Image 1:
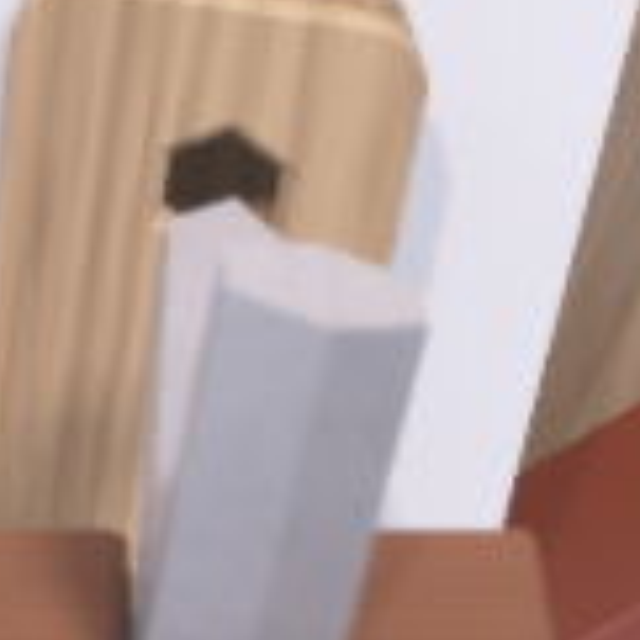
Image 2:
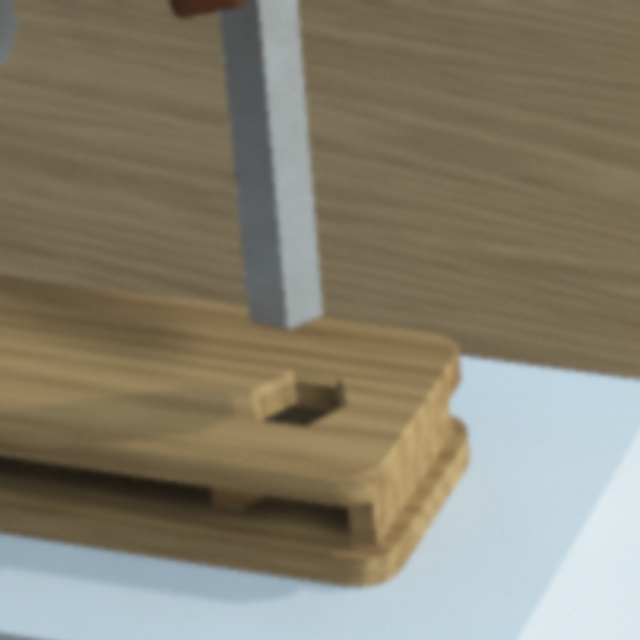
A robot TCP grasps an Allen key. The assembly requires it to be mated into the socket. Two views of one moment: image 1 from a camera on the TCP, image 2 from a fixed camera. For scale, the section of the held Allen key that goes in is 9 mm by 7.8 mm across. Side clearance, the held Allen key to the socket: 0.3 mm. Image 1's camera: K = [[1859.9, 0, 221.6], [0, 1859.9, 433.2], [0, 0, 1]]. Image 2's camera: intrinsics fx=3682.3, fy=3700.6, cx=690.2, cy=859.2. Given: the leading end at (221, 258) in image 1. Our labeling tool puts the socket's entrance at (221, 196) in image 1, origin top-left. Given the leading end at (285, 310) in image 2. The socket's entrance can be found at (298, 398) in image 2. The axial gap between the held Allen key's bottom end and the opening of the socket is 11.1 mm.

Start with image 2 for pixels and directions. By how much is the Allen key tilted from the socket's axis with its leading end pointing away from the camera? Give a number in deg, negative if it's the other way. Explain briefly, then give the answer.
If it were straight, the Allen key would be seen about 59° from end-on
It's seen about 58° from end-on
Its back end leans 59 - 58 = 1° towards the camera, so its leading end points away from the camera
Answer: +1

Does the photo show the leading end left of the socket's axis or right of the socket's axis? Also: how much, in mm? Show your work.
Leading end at (285, 310), socket at (298, 398)
Gap along the axis ≈ 11.1 mm
Pushed straight in, it lands at (297, 398)
Its miss has a component of 1.4 px left
Scale that way ≈ 9.14 px/mm
Offset = 1.4 / 9.14 = 0.2 mm
Answer: 0.2 mm left

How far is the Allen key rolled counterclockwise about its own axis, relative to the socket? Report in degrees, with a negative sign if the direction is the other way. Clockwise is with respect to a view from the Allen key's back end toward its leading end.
-3

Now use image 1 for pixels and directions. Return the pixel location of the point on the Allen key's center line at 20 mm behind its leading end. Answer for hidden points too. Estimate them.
(223, 377)

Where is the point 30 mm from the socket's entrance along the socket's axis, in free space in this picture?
(221, 381)

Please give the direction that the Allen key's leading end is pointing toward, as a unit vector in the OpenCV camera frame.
[-0.01, -0.43, 0.90]

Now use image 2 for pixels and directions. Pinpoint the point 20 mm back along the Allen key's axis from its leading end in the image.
(270, 146)

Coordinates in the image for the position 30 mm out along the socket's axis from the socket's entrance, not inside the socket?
(264, 155)

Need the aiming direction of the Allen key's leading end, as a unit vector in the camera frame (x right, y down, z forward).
[0.00, 0.76, 0.66]

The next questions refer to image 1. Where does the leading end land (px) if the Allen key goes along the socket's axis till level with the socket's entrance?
(221, 199)
